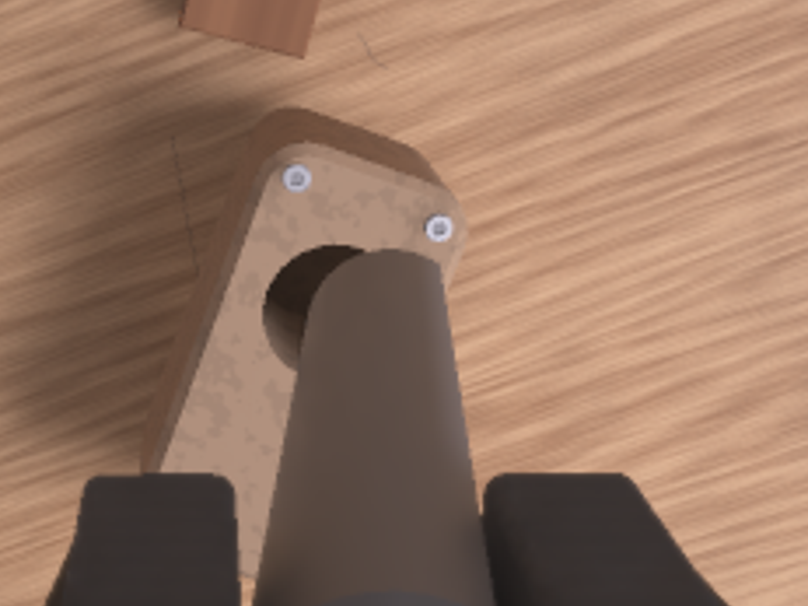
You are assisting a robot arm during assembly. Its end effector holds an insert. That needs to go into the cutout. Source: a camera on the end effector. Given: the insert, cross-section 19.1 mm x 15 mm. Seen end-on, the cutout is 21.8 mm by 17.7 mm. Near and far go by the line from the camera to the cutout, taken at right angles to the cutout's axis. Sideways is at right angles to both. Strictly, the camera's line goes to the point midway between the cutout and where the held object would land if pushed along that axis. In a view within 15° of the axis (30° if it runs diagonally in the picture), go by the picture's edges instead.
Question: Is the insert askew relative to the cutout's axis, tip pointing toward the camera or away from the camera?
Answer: away
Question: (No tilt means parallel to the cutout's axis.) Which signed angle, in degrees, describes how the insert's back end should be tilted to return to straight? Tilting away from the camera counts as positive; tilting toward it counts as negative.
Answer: +4.3°
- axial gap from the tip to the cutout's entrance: 50 mm
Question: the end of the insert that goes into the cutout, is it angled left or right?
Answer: right
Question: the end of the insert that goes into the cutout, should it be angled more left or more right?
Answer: left
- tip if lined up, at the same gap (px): [370, 437]
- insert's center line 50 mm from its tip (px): [391, 487]
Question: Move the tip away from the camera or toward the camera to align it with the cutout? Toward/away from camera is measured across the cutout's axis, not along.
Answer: away
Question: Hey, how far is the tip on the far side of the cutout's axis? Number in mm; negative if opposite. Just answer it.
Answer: -12
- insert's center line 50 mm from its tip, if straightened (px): [463, 508]
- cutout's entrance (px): [334, 314]
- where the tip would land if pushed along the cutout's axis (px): [348, 226]
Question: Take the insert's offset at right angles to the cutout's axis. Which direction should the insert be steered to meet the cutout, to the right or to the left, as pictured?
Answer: It should be steered to the left.
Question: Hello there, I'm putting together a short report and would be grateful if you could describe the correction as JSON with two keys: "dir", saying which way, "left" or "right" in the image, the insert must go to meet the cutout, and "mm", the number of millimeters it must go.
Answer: {"dir": "left", "mm": 6}
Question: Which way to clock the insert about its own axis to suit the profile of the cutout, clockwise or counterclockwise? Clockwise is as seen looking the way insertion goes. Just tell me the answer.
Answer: clockwise
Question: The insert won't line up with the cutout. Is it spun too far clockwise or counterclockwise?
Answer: It's spun 19.5° too far counterclockwise.
